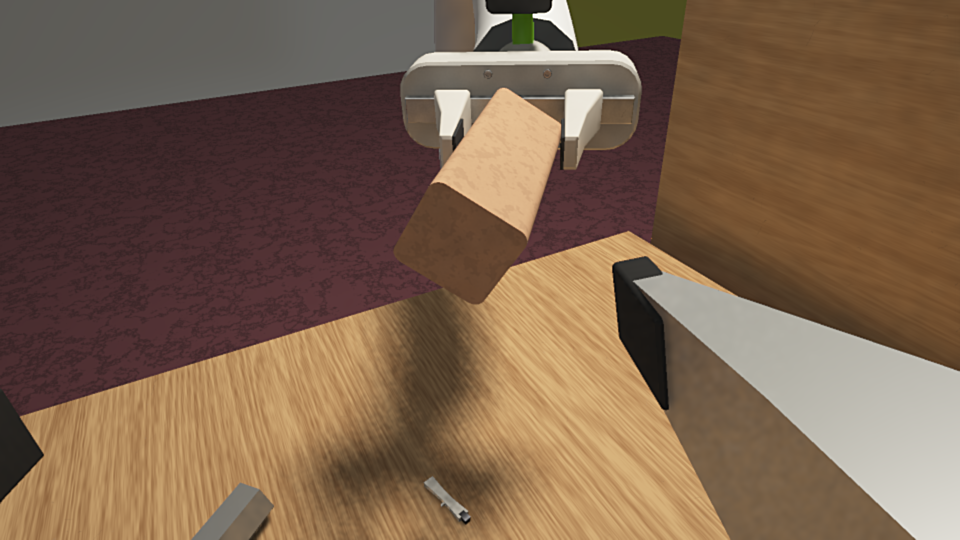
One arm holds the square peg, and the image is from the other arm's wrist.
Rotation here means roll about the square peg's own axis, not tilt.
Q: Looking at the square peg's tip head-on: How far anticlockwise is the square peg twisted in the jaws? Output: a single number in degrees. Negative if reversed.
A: -32

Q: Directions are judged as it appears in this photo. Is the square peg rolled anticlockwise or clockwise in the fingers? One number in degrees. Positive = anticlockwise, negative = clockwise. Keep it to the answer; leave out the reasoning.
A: -32

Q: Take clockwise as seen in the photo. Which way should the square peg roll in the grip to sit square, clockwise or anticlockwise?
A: anticlockwise

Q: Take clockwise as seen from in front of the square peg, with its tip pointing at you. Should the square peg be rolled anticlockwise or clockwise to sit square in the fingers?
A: anticlockwise
